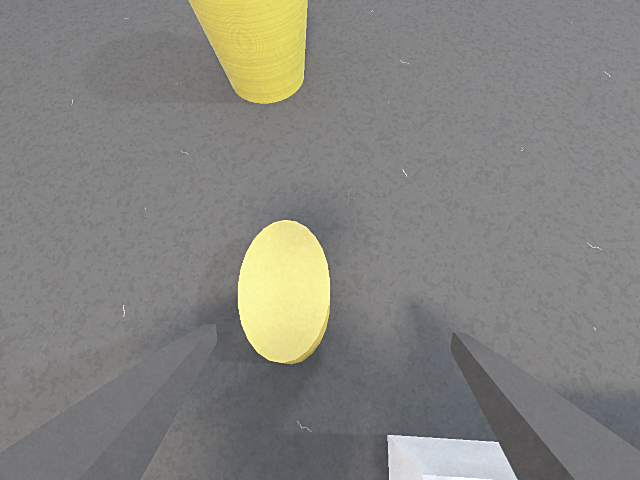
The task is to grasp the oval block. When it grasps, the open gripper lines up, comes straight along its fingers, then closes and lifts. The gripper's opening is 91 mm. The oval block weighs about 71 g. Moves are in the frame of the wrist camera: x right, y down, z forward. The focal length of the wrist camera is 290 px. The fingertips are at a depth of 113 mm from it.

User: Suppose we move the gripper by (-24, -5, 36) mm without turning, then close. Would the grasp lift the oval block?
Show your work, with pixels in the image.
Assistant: Open fingertips: (194, 300) and (371, 305)
Their height above the table: 22 mm
Way in: clear.
The fingers overlap it by 15 mm from their tips.
Width at the pads: 44 mm
Once gripped, the pads press on it about 5° from head-on.
Weight: about 71 g
Center of mass: (288, 291)
The pads can hold that.
Answer: Yes

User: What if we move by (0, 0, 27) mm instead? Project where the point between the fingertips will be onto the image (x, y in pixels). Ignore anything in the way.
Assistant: (329, 317)

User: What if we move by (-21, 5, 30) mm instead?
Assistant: (285, 325)
